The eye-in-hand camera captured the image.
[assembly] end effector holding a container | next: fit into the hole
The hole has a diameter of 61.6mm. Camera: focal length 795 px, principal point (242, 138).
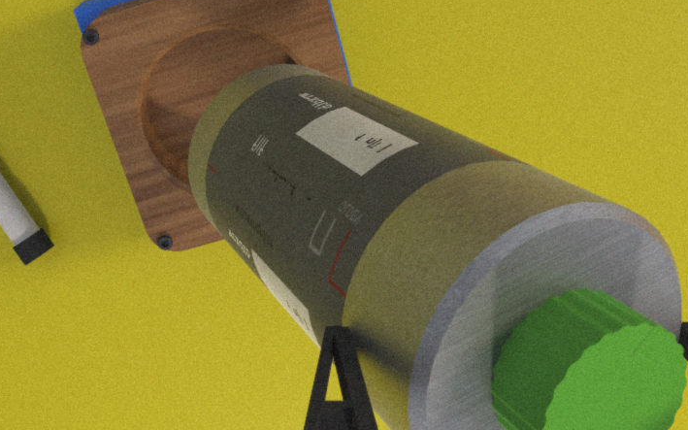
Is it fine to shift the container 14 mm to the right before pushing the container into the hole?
Not yet. That move goes the wrong way. Tilt the container's tail end 19 degrees to the left, pivoting on its leading end. Shift the container 14 mm to the left. Then push it straight in.
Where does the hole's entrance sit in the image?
(226, 115)
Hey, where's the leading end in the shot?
(274, 154)
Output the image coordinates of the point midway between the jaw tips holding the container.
(511, 335)
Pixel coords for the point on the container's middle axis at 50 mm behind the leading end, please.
(353, 212)
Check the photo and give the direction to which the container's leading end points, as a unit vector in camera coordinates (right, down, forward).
[-0.35, -0.27, 0.90]
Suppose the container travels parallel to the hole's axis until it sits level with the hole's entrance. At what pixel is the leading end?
(267, 115)
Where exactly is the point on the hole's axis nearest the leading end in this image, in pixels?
(227, 154)
